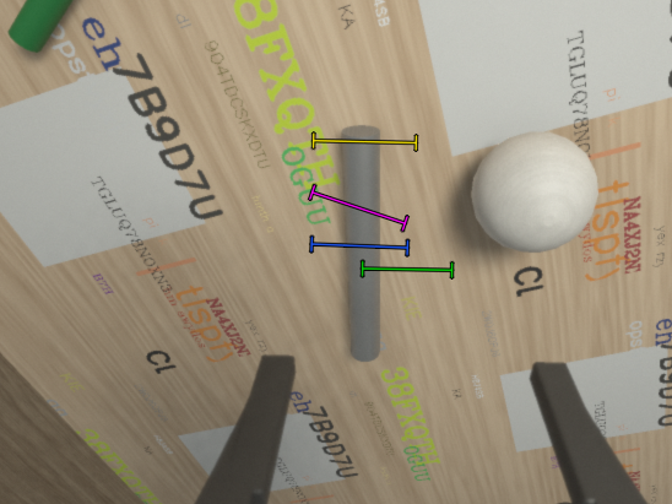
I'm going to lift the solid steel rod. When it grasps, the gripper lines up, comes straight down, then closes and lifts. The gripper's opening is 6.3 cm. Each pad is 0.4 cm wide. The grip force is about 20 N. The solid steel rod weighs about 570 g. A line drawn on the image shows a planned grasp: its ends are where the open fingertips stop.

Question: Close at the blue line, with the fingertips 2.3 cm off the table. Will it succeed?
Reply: No.
